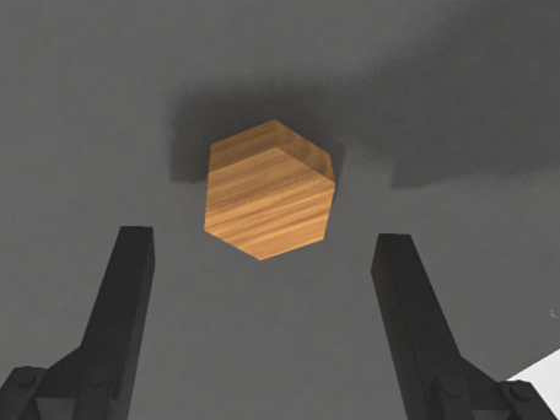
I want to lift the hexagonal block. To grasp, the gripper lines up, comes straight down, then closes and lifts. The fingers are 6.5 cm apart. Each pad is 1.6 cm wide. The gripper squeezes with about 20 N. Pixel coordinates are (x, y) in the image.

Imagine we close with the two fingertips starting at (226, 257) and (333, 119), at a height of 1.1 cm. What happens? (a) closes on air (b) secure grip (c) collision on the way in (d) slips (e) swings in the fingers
b
